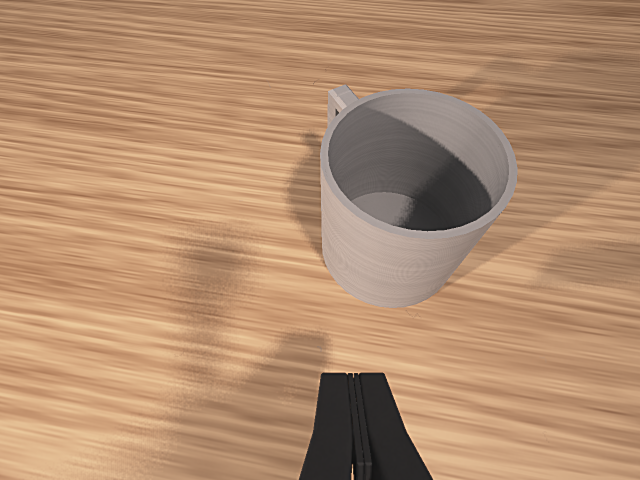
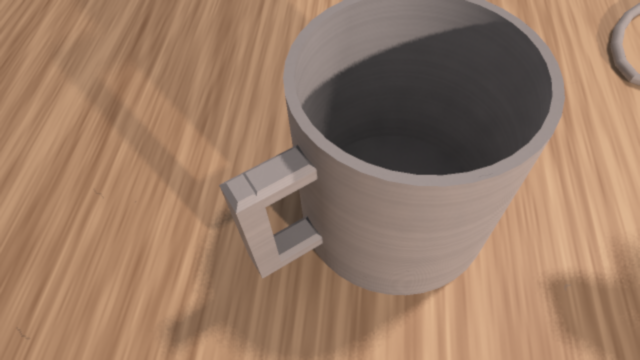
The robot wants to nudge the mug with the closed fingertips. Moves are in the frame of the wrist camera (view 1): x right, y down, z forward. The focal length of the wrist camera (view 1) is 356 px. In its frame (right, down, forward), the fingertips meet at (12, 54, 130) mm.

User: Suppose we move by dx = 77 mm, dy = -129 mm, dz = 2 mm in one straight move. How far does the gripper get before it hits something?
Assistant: All the way

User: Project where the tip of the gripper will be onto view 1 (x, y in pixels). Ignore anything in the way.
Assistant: (559, 39)

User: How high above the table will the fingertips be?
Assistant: 128 mm

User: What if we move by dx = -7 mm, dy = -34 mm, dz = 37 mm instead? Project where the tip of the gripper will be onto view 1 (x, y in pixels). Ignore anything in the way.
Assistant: (330, 282)

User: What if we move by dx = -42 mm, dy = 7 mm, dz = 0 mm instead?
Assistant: (237, 407)

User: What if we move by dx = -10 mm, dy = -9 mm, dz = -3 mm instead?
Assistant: (324, 367)

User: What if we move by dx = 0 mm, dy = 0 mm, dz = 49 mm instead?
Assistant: (343, 347)

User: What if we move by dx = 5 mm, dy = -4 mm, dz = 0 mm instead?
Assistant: (365, 376)

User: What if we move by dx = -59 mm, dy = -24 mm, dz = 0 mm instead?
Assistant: (191, 322)
